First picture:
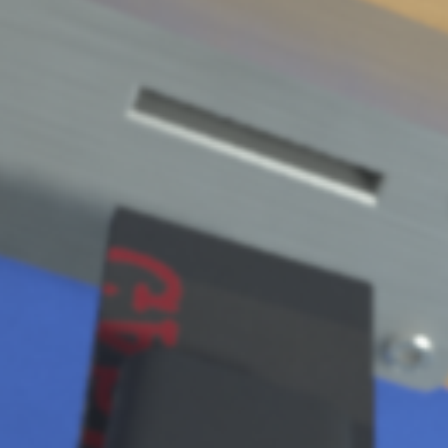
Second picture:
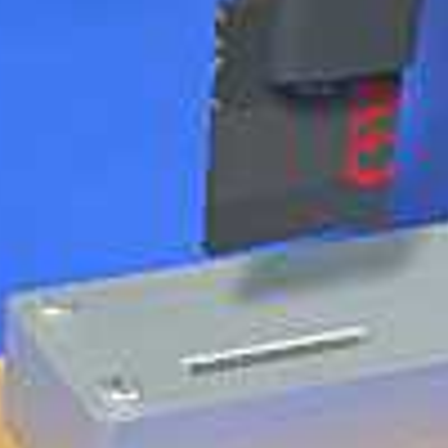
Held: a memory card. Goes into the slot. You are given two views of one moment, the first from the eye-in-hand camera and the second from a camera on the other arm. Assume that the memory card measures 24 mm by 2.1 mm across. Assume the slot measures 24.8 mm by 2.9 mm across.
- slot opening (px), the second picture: (279, 351)
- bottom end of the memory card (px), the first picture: (244, 251)
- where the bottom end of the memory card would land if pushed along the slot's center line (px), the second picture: (279, 351)
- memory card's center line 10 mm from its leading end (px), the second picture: (301, 161)
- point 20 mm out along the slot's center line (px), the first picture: (241, 277)
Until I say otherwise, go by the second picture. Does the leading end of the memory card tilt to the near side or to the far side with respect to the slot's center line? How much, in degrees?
far side, 2°
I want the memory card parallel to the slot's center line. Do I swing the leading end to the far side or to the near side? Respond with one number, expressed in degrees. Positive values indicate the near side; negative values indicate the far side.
2
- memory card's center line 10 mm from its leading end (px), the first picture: (240, 325)
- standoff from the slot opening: 16 mm
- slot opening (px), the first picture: (259, 146)
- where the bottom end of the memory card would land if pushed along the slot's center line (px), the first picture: (259, 146)
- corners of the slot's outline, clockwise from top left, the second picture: (186, 361), (360, 330), (371, 341), (195, 373)
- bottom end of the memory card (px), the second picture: (295, 235)
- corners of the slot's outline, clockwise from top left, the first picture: (139, 89), (384, 178), (373, 200), (130, 113)
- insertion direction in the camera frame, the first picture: [-0.02, -0.72, 0.70]
